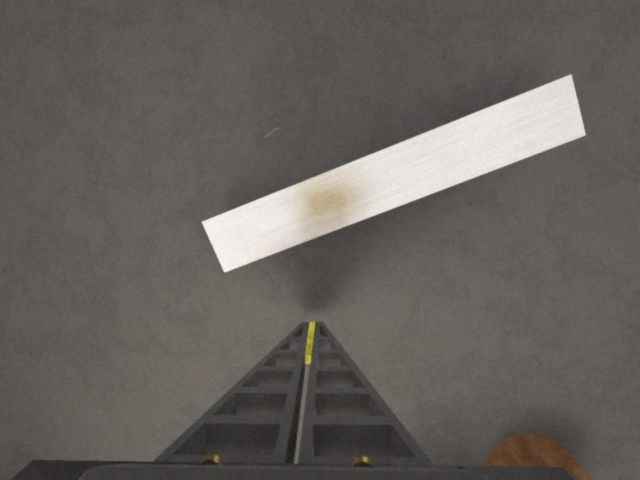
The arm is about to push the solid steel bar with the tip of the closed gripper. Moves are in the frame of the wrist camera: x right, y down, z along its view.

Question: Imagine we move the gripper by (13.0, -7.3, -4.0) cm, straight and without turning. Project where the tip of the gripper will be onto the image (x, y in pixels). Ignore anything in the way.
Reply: (596, 193)

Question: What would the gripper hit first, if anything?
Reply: Nothing
